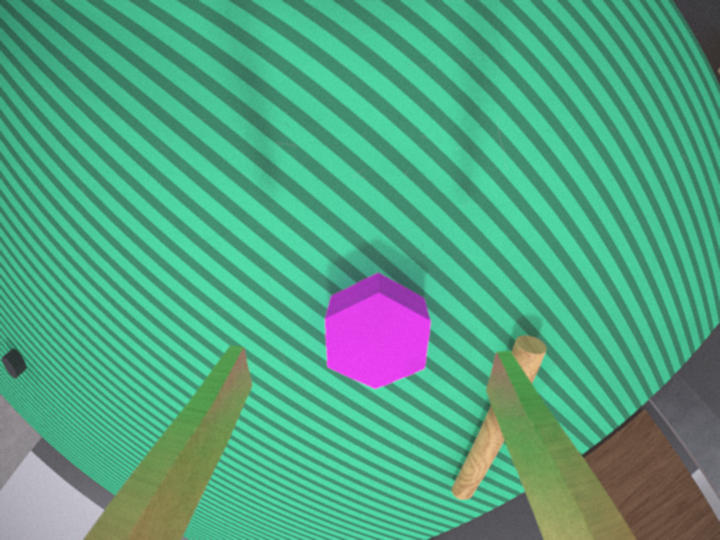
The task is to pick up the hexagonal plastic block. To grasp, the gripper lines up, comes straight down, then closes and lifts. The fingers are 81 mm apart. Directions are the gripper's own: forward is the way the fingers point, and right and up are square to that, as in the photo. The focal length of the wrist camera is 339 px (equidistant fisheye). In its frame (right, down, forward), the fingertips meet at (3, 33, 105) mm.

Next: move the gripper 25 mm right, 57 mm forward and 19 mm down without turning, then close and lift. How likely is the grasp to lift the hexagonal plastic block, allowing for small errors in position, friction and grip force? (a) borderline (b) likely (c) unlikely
c
